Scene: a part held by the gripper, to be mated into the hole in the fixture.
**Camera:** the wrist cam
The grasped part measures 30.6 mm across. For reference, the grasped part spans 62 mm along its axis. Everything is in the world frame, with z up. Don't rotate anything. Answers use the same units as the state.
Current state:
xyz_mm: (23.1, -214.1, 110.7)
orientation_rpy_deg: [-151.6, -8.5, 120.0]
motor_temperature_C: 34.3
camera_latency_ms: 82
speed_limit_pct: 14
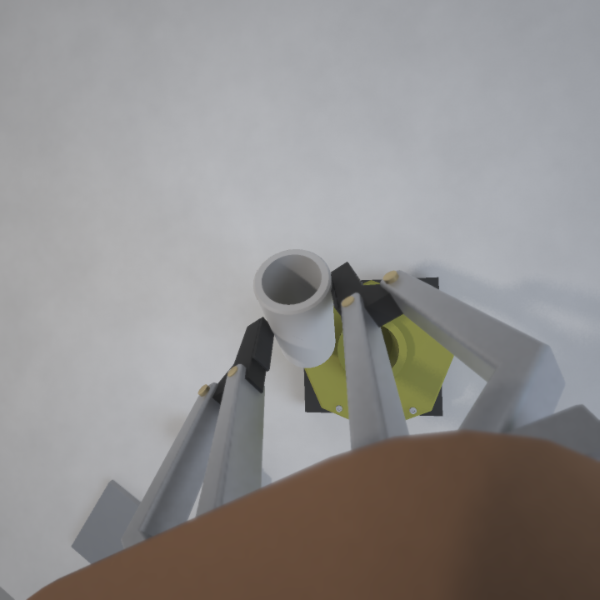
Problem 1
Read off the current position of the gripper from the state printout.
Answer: (23.1, -214.1, 110.7)

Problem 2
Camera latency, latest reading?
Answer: 82 ms
